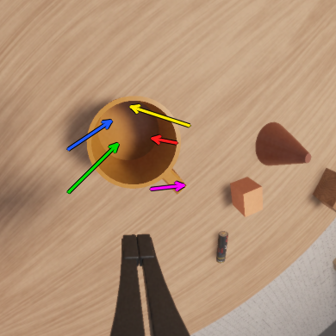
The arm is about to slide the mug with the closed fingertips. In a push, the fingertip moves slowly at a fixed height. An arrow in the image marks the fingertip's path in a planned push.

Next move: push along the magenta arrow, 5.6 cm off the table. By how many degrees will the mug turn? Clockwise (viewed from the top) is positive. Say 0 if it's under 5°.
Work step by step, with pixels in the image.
The push goes from [151, 189] to [183, 185].
In the image, it goes mostly right.
The center of mass is at [135, 139]. Projected to the push's height, it's at [137, 143].
The push's line passes below the center of mass.
Pushing right, below the center of mass, turns it counterclockwise.
Answer: -12
